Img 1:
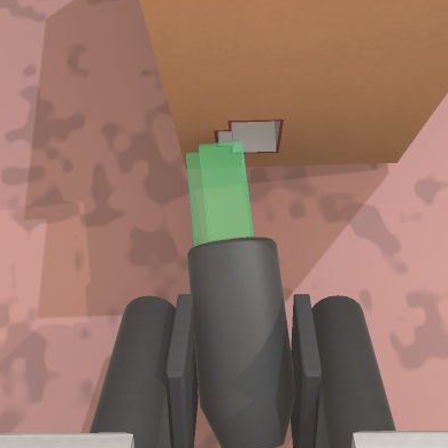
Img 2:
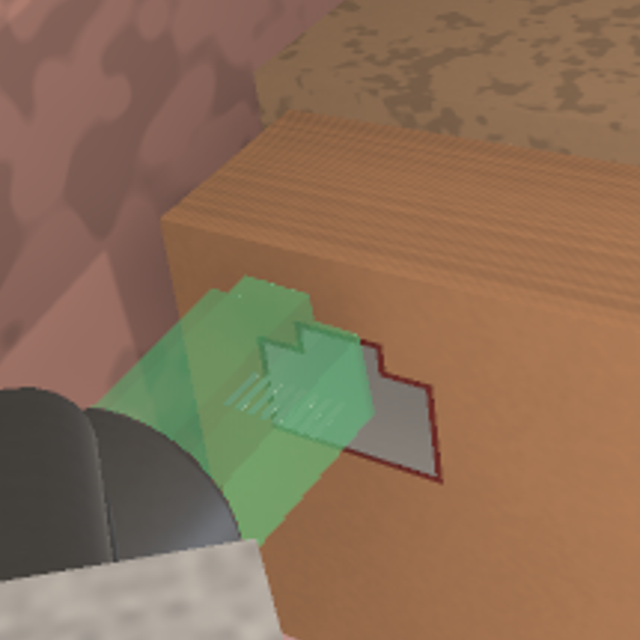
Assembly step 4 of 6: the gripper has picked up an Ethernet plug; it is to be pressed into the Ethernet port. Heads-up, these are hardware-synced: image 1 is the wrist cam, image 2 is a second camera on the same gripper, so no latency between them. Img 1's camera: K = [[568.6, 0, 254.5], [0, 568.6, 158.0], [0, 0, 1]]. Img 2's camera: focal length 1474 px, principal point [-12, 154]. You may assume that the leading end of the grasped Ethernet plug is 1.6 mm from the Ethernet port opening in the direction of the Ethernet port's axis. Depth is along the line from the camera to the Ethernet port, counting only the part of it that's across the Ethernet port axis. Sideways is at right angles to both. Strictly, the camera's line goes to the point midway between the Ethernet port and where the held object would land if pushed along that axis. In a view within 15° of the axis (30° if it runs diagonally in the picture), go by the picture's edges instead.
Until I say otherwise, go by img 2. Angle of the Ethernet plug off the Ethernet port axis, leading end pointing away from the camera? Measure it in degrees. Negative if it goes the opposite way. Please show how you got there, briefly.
Leading end at [293, 346]
10 mm back along its center line: [204, 441]
If it were straight, that would be at [208, 434]
The difference has a component of 9.3 px further from the camera
At about 9.22 px/mm, that's 9.3 / 9.22 = 1.0 mm
Its rear end leans asin(1.0 / 10) = 6° that way, so its leading end points nearer to the camera
Answer: -6

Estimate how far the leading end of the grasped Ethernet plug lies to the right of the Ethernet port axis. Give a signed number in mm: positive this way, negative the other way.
-5.3

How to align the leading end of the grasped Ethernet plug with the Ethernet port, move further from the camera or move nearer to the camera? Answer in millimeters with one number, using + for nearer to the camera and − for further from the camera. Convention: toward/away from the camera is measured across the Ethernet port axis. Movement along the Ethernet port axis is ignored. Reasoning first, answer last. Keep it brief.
Img 2: leading end at [293, 346], Ethernet port at [347, 407]
Img 1: leading end at [221, 153], Ethernet port at [255, 137]
Let g be the gap along the axis, d the offset away from img 2's camera, and s the offset to the right in img 2
s ≈ -5.3 mm
In img 2 it looks -0.7 mm out along the axis: 0.77 g + 0.64 d + 0.02 s = -0.7
In img 1 it looks -5.5 mm across the axis (right is positive): 0.77 d + 0.64 s = -5.5
Solving: g = 1.5 mm, d = -2.7 mm
Answer: -2.7
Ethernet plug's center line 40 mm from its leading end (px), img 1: [251, 424]
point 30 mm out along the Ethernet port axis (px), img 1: [262, 336]
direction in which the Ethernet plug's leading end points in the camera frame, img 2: [0.67, -0.54, 0.51]
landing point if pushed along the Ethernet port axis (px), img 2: [306, 334]
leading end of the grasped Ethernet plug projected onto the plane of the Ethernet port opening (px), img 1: [221, 144]

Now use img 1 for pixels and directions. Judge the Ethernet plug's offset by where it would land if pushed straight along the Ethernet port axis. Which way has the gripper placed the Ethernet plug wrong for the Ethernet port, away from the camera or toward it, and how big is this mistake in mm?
Away from the camera, 2.5 mm.
